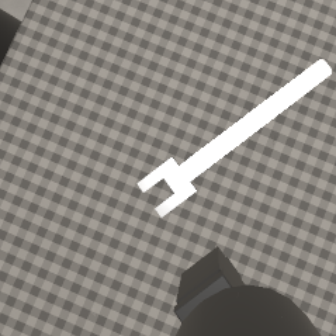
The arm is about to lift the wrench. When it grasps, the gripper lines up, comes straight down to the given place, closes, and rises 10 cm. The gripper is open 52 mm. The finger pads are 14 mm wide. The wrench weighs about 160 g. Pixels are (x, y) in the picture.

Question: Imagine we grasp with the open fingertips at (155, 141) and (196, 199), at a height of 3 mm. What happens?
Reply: It's held firmly, and lifts cleanly.
